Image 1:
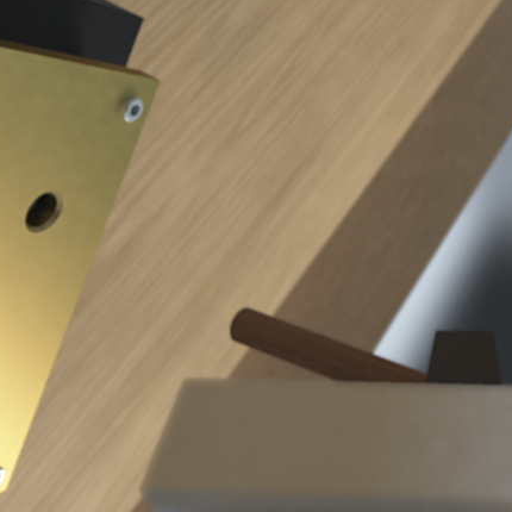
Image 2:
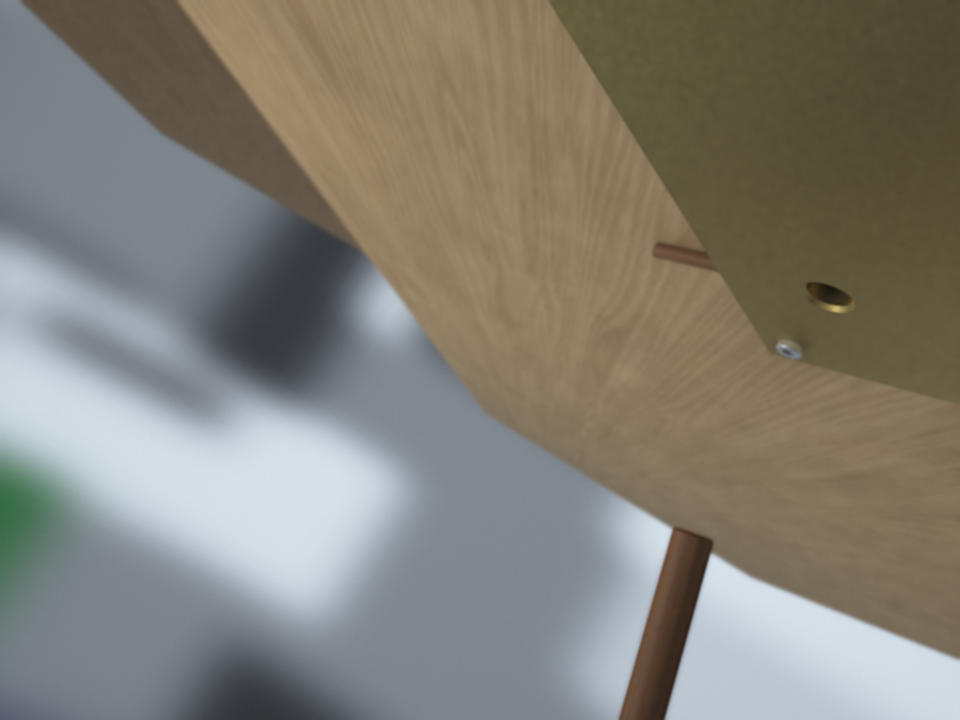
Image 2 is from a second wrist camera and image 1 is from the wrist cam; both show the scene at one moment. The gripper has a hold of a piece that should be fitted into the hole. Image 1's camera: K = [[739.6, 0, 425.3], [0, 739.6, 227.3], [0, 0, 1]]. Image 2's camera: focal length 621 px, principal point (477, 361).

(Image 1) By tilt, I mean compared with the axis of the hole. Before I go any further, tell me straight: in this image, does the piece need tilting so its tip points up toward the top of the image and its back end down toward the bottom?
Yes
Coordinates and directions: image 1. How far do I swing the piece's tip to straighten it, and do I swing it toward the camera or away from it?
12°, toward the camera
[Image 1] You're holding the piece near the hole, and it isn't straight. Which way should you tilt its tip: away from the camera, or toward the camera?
toward
